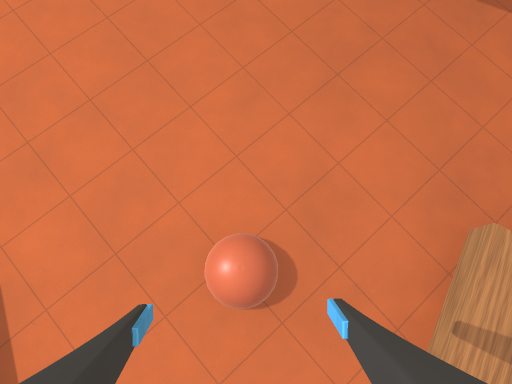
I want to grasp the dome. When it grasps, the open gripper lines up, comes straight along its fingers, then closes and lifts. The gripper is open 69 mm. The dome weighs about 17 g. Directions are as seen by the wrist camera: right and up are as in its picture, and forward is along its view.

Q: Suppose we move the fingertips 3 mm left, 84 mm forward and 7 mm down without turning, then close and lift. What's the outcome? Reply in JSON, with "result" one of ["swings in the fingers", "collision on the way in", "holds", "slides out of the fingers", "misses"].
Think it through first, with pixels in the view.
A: Open fingertips: (186, 277) and (295, 274)
Their height above the table: 7 mm
Way in: clear.
The fingers overlap it by 17 mm from their tips.
Width at the pads: 45 mm
Once gripped, the pads press on it about 25° from head-on.
Weight: about 17 g
Center of mass: (241, 269)
The pads can hold that.
Answer: {"result": "holds"}

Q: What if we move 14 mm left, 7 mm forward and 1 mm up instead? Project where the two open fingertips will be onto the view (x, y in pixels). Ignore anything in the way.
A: (124, 302) and (290, 297)
